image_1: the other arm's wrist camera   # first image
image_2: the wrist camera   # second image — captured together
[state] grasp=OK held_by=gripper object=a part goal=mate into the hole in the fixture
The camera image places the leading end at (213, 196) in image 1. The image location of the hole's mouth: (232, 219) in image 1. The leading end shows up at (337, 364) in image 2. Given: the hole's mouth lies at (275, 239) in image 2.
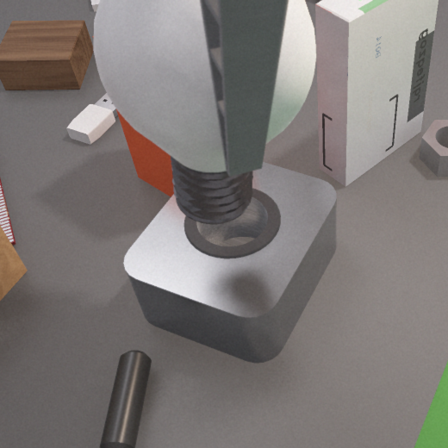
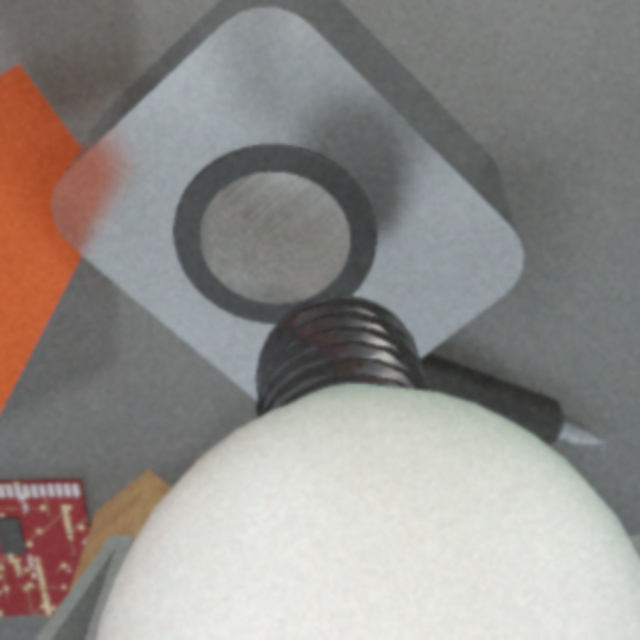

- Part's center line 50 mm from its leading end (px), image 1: (209, 78)
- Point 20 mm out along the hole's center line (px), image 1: (225, 181)
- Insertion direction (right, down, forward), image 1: [-0.01, 0.64, 0.77]
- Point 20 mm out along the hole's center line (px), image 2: (264, 301)
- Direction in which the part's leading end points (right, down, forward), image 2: [-0.10, -0.30, 0.95]
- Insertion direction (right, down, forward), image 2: [0.00, -0.39, 0.92]
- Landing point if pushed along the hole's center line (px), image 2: (341, 274)
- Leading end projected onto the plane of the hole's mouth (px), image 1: (224, 247)
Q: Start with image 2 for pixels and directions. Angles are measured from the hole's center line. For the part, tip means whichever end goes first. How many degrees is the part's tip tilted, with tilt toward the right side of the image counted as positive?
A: -5°
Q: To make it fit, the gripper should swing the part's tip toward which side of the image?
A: Right
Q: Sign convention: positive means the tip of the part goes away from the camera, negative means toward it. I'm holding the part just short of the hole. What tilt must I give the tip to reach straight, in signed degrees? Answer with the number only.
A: -6
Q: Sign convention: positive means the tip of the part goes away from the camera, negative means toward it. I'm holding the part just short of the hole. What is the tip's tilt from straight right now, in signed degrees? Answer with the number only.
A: 6
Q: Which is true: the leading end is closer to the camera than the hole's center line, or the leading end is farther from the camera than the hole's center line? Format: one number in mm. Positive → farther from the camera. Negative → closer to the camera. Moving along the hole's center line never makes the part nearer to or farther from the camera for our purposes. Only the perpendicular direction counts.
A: 5.8
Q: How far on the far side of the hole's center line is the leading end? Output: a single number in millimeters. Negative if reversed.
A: 5.8
